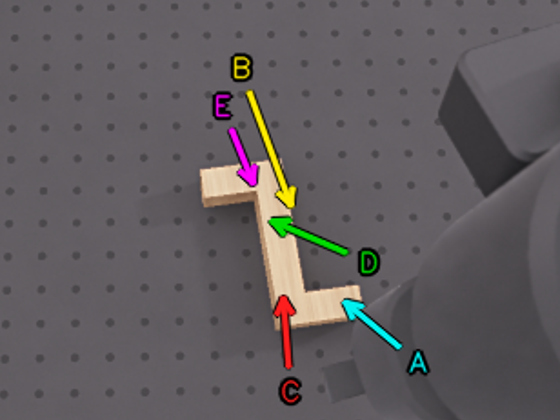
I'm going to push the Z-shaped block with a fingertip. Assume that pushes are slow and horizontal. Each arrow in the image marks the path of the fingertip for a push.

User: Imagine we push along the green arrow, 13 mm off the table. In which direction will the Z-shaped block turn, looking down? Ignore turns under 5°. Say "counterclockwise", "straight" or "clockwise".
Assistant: counterclockwise
